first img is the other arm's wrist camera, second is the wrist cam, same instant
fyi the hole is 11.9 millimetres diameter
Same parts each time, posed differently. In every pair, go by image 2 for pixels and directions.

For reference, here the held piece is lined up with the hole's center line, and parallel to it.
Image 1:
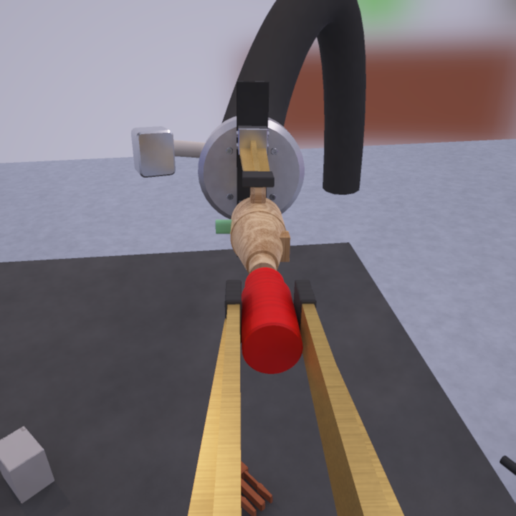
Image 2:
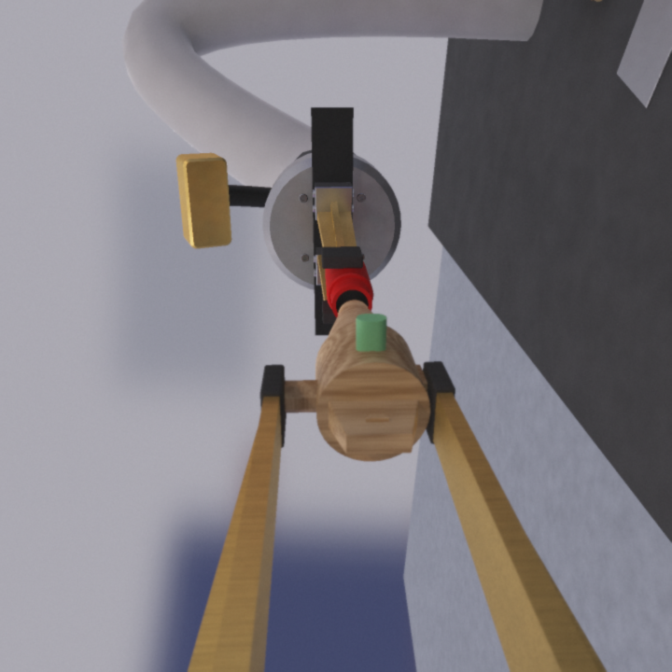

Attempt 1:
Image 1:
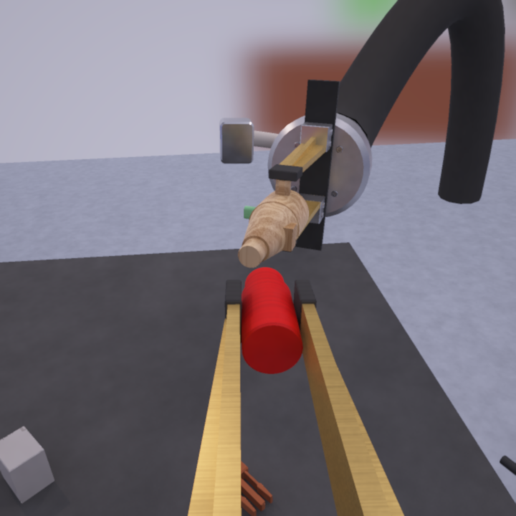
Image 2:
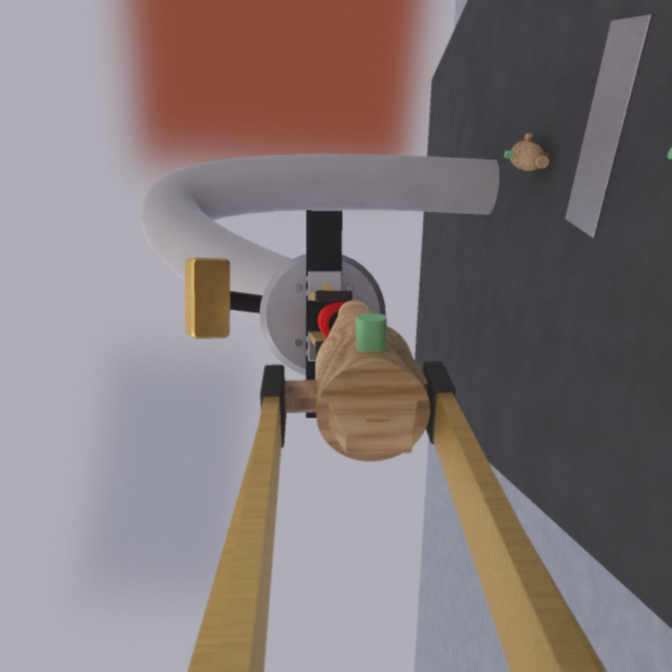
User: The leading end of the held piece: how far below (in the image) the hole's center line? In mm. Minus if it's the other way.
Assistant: -5.0

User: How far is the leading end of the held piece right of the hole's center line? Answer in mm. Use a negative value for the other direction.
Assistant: 1.4

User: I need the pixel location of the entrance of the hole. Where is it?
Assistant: (343, 324)

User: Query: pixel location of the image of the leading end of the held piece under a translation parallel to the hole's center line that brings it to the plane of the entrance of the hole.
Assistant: (346, 312)

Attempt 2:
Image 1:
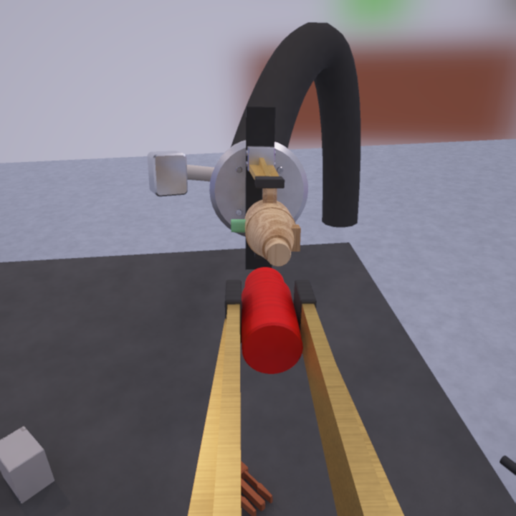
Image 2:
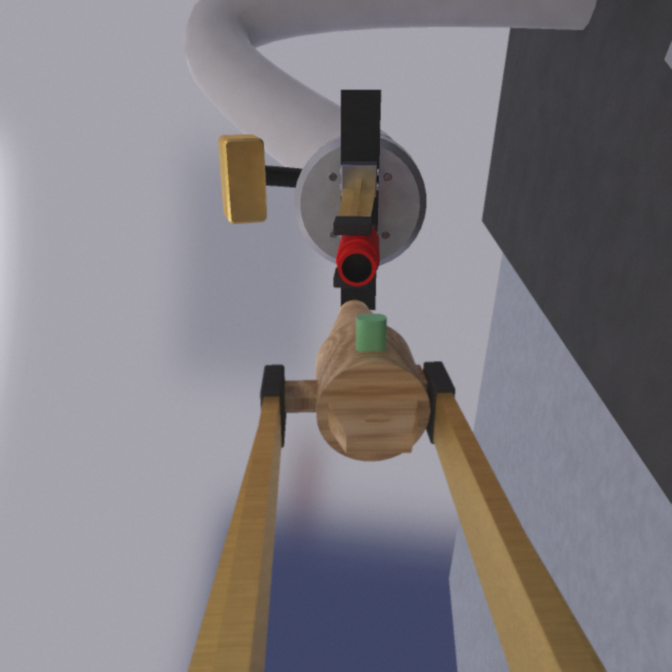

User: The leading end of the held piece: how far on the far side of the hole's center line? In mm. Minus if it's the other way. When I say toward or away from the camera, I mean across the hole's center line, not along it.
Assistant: 7.7

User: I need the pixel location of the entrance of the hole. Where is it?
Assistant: (356, 268)

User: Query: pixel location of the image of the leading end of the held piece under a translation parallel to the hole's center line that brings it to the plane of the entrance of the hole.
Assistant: (356, 287)
